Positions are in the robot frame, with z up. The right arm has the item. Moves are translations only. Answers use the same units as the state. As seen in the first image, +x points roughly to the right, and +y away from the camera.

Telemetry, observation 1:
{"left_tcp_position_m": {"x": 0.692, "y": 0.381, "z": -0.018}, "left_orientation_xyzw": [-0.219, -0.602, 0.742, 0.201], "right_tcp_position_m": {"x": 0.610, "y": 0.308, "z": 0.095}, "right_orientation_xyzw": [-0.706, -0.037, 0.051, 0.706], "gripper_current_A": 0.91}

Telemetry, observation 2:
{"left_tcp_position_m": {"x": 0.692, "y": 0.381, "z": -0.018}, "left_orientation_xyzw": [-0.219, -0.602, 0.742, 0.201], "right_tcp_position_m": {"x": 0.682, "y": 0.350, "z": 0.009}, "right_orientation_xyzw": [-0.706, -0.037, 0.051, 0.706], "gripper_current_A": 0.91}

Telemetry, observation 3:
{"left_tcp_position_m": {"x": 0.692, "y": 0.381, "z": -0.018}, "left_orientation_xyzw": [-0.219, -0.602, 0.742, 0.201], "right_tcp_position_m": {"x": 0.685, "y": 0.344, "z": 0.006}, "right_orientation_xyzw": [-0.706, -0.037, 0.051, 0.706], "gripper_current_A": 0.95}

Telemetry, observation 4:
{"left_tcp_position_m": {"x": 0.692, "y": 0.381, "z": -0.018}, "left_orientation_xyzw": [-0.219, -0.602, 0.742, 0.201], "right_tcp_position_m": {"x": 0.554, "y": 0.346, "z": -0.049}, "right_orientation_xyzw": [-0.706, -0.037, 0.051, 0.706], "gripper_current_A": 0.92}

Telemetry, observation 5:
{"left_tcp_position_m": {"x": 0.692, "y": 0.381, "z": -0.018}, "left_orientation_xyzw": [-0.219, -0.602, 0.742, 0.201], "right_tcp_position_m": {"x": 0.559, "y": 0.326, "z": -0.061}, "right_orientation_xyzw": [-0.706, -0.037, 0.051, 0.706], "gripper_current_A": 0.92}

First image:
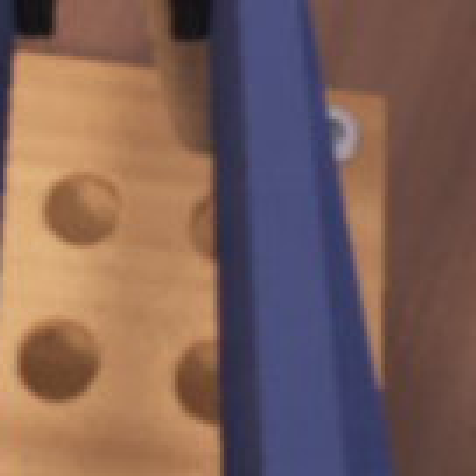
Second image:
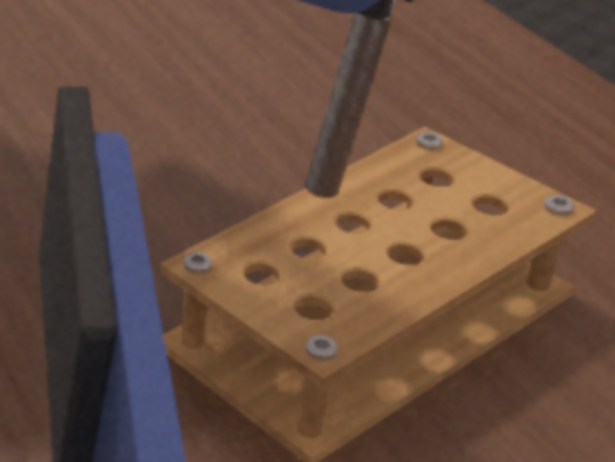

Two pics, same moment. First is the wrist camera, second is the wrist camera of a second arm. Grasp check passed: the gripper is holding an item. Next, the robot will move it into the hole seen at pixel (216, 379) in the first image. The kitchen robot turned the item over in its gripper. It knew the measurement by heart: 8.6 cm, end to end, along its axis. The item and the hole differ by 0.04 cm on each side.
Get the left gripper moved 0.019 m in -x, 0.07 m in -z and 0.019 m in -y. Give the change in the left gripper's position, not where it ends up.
{"x": -0.019, "y": -0.019, "z": -0.070}
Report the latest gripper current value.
0.92 A
